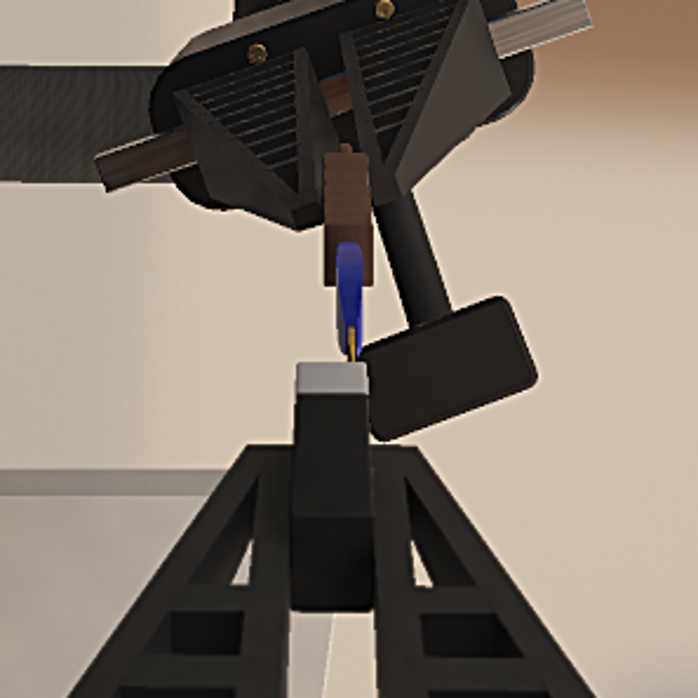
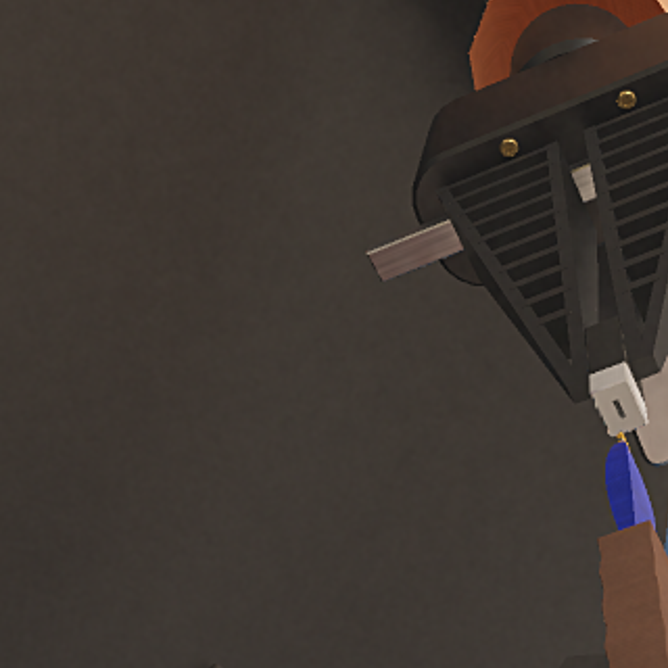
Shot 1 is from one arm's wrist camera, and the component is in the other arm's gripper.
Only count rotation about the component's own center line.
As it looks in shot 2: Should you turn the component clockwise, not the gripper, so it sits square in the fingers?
yes
